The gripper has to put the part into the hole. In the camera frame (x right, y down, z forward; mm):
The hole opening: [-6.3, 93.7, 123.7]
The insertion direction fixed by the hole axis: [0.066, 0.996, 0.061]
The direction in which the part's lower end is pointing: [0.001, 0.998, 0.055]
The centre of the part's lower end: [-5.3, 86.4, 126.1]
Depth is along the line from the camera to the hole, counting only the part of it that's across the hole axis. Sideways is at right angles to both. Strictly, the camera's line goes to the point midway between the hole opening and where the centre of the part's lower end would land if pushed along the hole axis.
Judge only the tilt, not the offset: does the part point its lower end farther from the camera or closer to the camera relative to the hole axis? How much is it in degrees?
0°

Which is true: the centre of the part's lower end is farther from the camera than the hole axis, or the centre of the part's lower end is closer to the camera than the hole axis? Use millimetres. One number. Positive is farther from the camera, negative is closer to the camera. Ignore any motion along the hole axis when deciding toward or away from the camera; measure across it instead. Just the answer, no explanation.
3

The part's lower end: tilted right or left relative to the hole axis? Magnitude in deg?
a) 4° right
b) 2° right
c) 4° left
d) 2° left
c

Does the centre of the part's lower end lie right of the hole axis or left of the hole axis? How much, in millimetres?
Right, 2 mm
